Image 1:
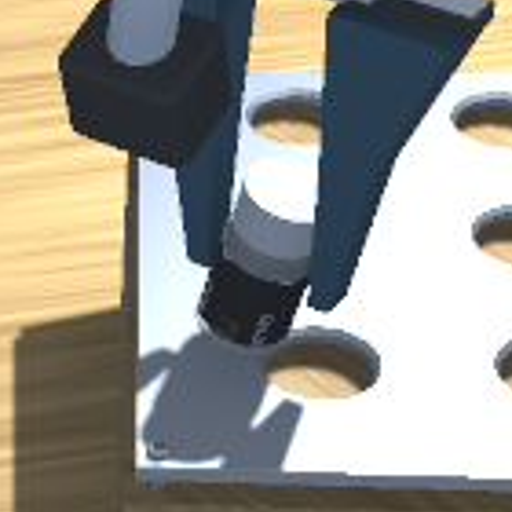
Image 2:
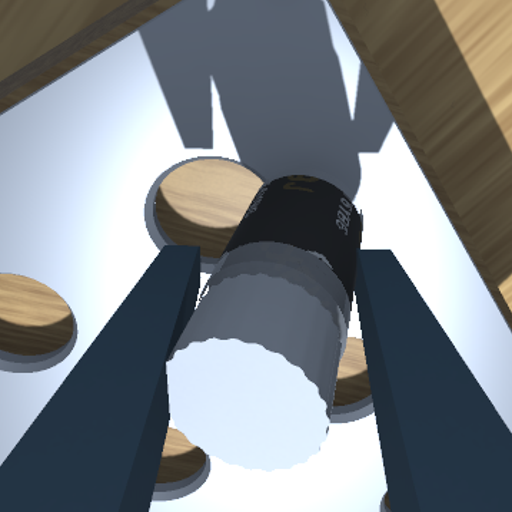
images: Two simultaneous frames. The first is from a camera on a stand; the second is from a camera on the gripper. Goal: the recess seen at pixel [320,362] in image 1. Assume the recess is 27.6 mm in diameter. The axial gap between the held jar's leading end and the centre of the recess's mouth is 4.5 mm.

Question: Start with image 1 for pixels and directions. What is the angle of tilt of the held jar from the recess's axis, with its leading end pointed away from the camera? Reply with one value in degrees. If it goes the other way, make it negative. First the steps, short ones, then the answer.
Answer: If it were straight, the held jar would be seen about 54° from end-on
It's seen about 49° from end-on
Its tail end leans 54 - 49 = 5° towards the camera, so its leading end points away from the camera
Answer: 5

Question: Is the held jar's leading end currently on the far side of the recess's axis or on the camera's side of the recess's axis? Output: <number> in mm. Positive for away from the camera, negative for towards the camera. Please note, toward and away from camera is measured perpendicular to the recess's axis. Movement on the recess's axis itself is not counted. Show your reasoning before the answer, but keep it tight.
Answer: Image 1: leading end at [239, 327], recess at [320, 362]
Image 2: leading end at [308, 213], recess at [213, 217]
Let g be the gap along the axis, d the offset away from image 1's camera, and s the offset to the right in image 1
s ≈ -20.8 mm
In image 1 it looks 6.7 mm out along the axis: 0.8 g + 0.6 d + 0.01 s = 6.7
In image 2 it looks 19.5 mm across the axis (right is positive): 0.65 d - 0.76 s = 19.5
Solving: g = 4.4 mm, d = 5.7 mm
Answer: 5.7

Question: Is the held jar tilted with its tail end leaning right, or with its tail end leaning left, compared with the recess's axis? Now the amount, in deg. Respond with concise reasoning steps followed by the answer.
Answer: Leading end at [239, 327]
30 mm back along its center line: [272, 239]
If it were straight, that would be at [248, 228]
The difference has a component of 25.4 px right
At about 4.16 px/mm, that's 25.4 / 4.16 = 6.1 mm
Its tail end leans asin(6.1 / 30) = 12° that way, so its leading end points left
Answer: 12° right
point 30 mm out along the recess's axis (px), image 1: [332, 263]
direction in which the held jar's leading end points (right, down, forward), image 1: [-0.15, 0.64, 0.75]
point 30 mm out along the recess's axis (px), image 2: [187, 318]
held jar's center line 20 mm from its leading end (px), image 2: [287, 274]
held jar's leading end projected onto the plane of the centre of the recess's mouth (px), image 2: [308, 202]
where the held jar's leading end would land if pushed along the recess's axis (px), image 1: [238, 342]

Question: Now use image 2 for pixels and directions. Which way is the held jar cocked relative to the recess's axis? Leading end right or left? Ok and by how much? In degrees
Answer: 13° right

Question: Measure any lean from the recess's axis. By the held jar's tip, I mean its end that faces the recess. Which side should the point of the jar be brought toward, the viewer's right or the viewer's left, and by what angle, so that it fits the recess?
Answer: The viewer's left, 13°

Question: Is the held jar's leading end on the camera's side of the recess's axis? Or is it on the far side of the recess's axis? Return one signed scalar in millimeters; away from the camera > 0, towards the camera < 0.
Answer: -5.9

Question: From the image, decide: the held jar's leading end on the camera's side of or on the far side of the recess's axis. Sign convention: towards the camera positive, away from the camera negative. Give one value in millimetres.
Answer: 5.9
